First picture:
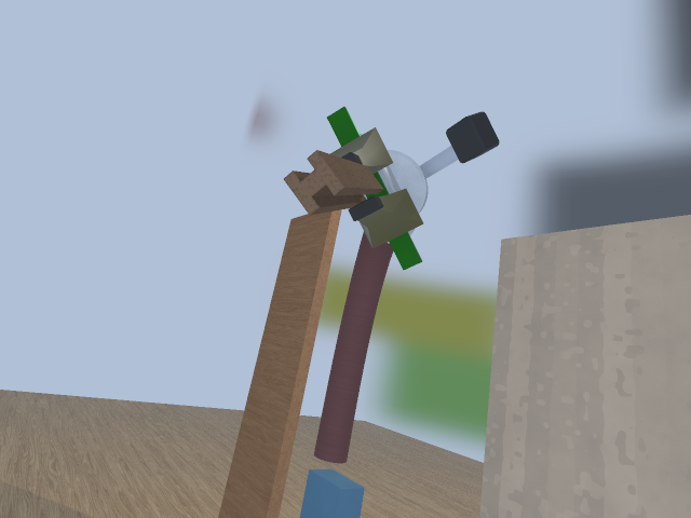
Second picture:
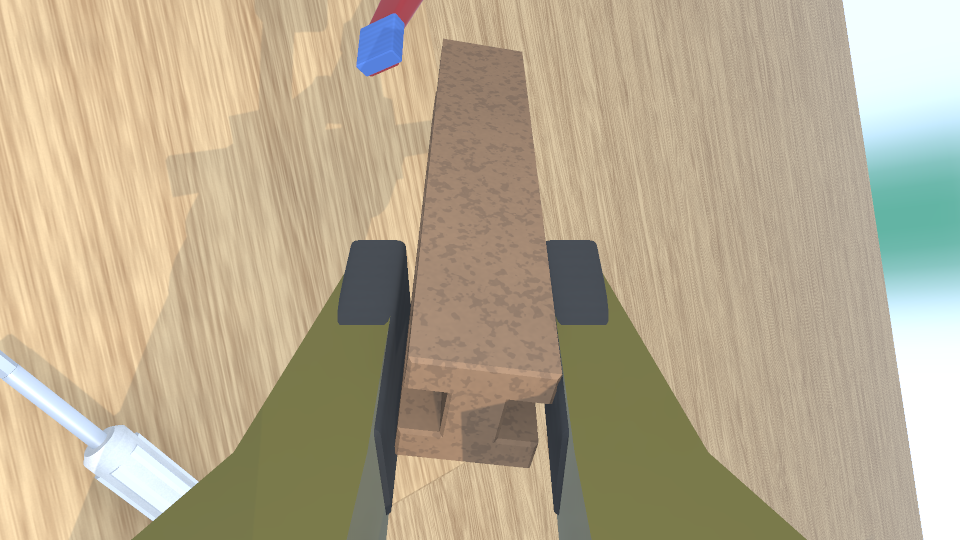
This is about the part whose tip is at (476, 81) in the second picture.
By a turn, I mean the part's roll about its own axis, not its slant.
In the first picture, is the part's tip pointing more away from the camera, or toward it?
toward

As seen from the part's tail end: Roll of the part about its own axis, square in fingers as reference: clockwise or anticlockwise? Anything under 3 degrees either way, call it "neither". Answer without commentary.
clockwise
